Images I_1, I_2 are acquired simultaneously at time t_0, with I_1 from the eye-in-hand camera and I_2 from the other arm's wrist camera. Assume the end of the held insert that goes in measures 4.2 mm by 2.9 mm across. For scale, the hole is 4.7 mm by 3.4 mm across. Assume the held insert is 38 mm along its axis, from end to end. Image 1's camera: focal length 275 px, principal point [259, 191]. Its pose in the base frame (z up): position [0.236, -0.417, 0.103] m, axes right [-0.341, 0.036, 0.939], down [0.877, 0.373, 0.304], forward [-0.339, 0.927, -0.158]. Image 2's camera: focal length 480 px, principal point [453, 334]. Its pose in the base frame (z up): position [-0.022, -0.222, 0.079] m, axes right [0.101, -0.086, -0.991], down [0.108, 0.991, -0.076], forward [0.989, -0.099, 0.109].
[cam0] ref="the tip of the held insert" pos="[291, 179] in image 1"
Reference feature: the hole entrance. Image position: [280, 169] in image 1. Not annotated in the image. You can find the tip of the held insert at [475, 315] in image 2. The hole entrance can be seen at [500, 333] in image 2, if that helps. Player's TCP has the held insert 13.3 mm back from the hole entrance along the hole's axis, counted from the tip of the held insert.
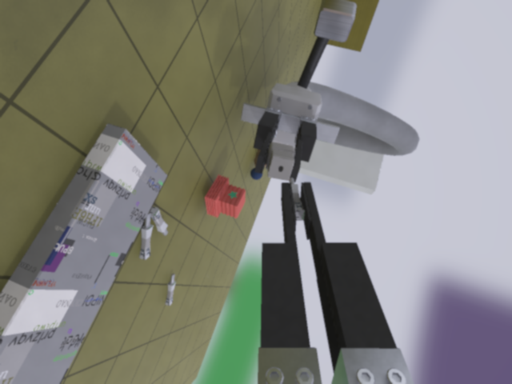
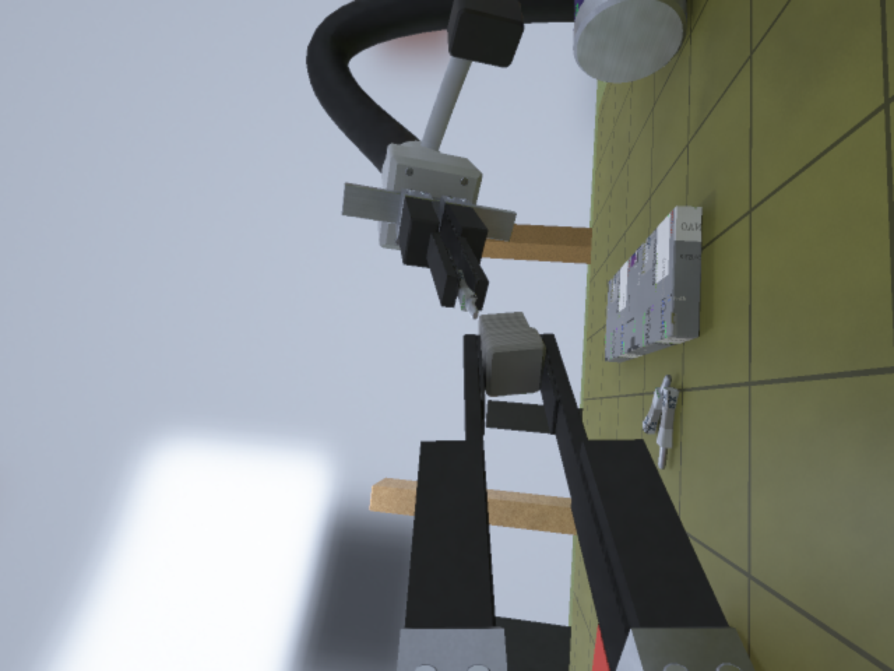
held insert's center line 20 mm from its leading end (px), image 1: [295, 196]
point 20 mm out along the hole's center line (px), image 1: [281, 183]
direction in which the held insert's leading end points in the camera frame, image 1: [-0.03, -0.57, 0.82]
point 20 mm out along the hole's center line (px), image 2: [489, 306]
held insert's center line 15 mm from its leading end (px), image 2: [466, 298]
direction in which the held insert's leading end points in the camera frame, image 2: [0.20, 0.49, -0.85]
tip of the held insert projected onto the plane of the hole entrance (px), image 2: [481, 334]
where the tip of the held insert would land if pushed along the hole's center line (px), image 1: [289, 170]
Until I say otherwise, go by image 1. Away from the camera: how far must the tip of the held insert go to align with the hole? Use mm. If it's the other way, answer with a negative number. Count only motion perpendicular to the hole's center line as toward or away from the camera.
-2.0
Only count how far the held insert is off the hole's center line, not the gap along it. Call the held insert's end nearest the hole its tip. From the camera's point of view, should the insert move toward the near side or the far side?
Toward the near side.
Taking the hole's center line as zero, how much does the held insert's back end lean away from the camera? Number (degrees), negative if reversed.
3
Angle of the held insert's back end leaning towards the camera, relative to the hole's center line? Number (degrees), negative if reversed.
-3
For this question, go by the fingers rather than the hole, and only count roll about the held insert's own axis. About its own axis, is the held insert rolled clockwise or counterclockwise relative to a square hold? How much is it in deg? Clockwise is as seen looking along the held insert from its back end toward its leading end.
Hard to tell from this view: somewhere between 12° clockwise and 19° counterclockwise. I'd look again from closer, or from another side.
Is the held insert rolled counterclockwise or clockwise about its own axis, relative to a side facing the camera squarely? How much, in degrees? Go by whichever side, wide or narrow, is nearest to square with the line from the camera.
Can't tell exactly from this view: somewhere between 53° clockwise and 9° clockwise. A closer look or another angle would help.
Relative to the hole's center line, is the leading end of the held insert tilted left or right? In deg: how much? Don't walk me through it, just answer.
3° left
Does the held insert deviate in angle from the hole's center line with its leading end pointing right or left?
left
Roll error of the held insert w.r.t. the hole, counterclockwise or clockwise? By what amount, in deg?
Can't tell exactly from this view: probably between 8° clockwise and 23° counterclockwise. A closer look or another angle would help.
